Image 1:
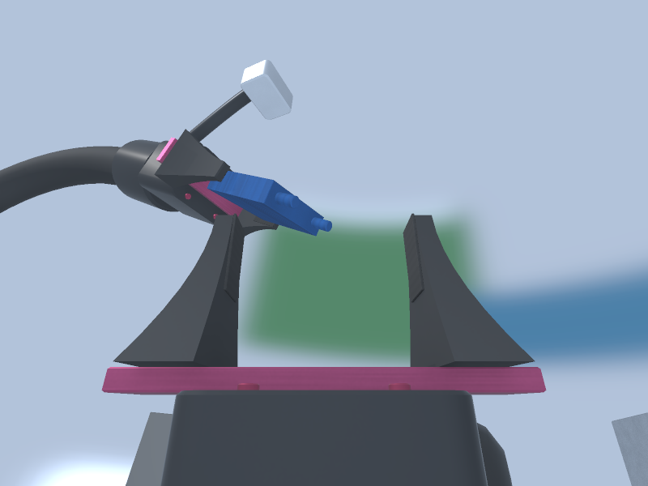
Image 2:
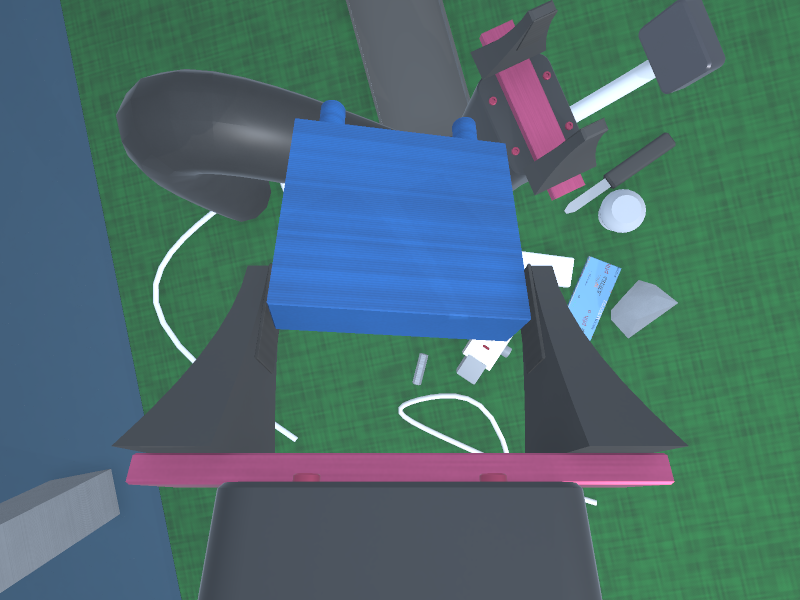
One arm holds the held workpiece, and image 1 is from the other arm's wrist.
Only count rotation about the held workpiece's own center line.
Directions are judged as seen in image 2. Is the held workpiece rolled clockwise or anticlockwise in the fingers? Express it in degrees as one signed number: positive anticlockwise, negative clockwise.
-9
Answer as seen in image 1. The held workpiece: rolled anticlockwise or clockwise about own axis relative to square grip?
anticlockwise
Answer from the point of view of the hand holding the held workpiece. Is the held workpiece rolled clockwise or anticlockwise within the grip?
clockwise
